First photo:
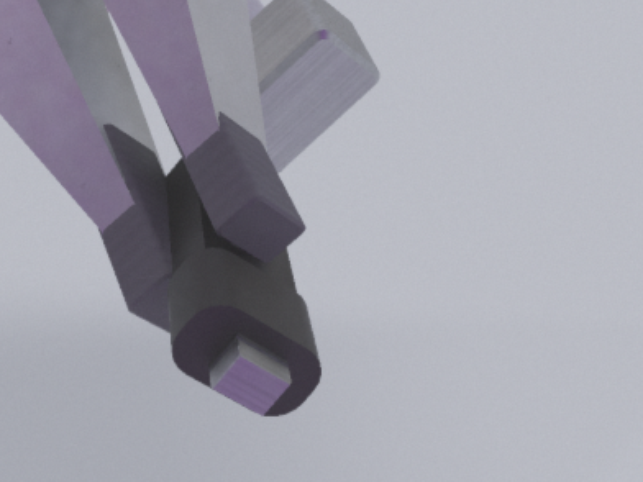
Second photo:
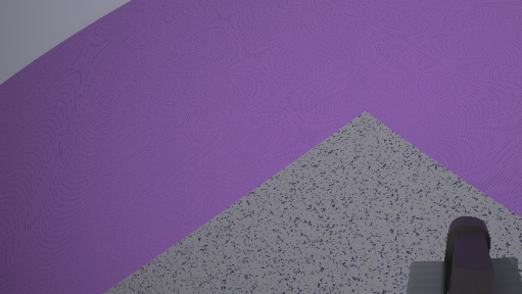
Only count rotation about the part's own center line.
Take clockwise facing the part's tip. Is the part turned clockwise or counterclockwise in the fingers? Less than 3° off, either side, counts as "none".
counterclockwise
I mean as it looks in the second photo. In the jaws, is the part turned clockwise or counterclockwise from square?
clockwise
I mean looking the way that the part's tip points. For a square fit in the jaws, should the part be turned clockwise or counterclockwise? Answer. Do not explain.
counterclockwise
